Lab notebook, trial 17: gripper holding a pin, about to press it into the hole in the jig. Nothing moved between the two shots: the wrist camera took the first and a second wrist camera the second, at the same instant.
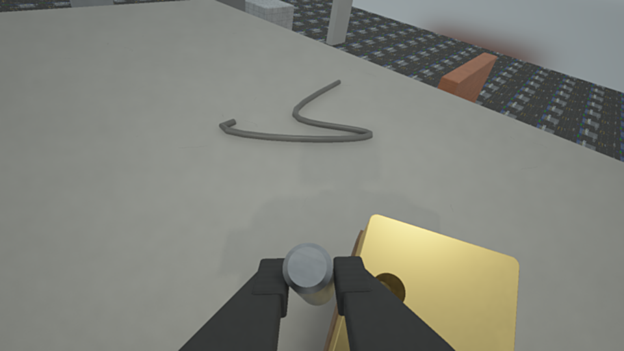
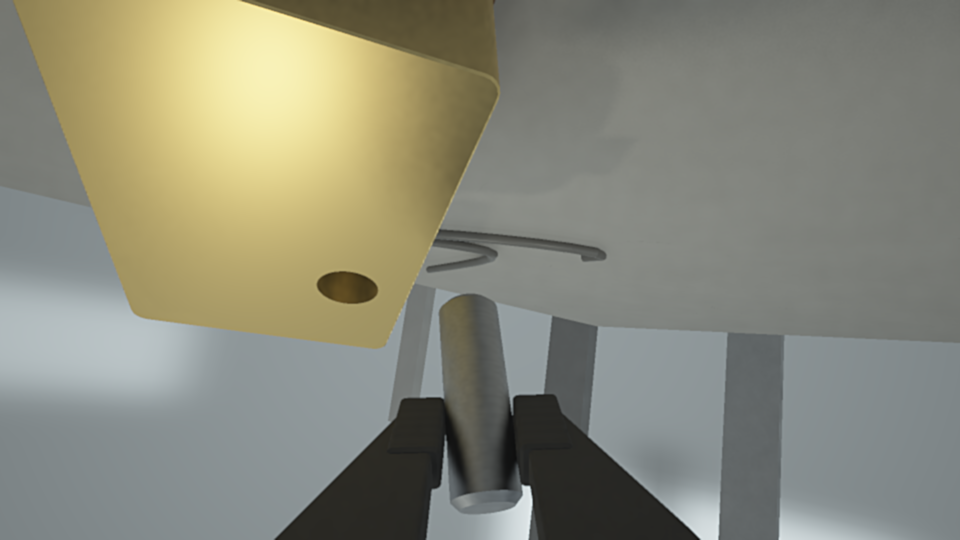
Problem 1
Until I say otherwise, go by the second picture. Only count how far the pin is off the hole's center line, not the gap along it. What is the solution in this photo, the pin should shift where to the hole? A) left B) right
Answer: A

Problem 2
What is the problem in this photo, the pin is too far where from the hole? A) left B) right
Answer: B

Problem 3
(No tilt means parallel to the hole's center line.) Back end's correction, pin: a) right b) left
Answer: b

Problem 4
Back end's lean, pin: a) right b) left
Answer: a

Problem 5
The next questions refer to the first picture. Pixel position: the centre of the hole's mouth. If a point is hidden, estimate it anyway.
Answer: (387, 290)

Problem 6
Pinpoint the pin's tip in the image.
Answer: (317, 287)

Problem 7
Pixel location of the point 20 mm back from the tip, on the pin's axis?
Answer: (312, 277)

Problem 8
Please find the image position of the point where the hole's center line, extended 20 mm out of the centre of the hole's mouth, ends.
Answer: (402, 282)

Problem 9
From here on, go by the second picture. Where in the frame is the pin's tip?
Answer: (467, 305)

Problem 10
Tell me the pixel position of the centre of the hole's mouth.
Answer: (347, 288)

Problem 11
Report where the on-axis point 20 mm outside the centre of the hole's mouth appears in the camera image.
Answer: (333, 384)

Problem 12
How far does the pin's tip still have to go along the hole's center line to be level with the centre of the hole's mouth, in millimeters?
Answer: 4 mm

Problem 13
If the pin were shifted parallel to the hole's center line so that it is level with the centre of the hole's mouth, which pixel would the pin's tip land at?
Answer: (467, 289)

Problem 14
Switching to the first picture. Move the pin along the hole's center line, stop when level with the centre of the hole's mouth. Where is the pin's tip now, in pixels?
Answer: (317, 288)

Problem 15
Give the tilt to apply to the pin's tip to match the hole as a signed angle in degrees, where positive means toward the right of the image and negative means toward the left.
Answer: -4°

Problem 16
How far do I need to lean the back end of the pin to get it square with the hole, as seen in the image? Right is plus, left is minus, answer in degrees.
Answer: 4°
